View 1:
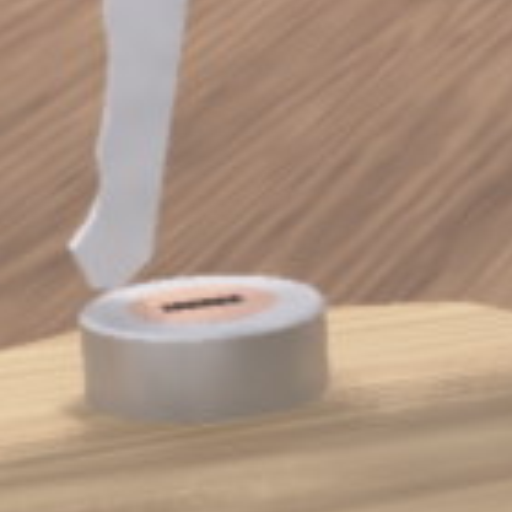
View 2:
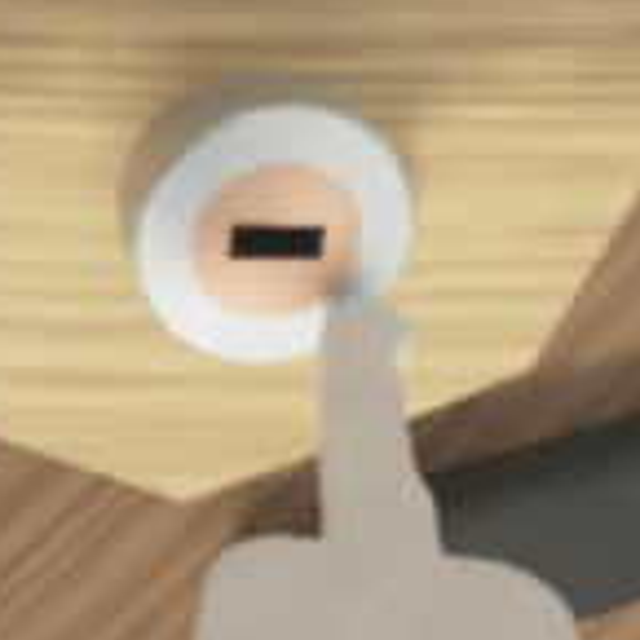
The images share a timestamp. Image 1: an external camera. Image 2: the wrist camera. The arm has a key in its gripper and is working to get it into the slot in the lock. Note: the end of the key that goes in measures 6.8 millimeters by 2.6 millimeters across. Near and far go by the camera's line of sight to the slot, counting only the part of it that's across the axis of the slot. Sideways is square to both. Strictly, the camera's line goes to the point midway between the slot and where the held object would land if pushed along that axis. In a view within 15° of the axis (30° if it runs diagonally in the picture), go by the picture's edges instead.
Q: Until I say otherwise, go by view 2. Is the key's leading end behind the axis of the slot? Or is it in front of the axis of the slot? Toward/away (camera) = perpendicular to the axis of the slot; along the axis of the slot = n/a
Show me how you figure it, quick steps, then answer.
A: View 2: tip at [365, 311], slot at [277, 241]
View 1: tip at [104, 288], slot at [202, 303]
Let g be the gap along the axis, d the offset away from view 2's camera, and s the offset to the right in view 2
s ≈ 3.0 mm
In view 2 it looks 7.6 mm out along the axis: 0.51 g + 0.86 d - 0.02 s = 7.6
In view 1 it looks 1.9 mm out along the axis: 0.97 g + 0.15 d - 0.18 s = 1.9
Solving: g = 1.3 mm, d = 8.2 mm
Final answer: Behind
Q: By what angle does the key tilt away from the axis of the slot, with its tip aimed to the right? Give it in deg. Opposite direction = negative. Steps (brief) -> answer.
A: Tip at [365, 311]
30 mm back along its center line: [384, 586]
If it were straight, that would be at [514, 548]
The difference has a component of 130.9 px to the left
At about 17.04 px/mm, that's 130.9 / 17.04 = 7.7 mm
Its back end leans asin(7.7 / 30) = 15° that way, so its tip points to the right
Final answer: 15
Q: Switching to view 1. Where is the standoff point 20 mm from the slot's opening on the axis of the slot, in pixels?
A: [186, 66]
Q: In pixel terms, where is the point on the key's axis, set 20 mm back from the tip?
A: [136, 52]
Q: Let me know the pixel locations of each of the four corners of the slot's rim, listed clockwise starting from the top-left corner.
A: [156, 305], [236, 295], [247, 302], [166, 313]
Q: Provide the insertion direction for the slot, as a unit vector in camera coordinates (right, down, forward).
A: [0.06, 0.95, 0.31]
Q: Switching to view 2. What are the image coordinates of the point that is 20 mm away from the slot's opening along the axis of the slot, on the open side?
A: [357, 384]
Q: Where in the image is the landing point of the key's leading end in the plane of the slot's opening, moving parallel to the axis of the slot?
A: [360, 303]
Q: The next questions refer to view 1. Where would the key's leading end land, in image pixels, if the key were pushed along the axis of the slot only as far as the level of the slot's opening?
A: [105, 301]
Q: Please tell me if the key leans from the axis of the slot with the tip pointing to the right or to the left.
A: Left
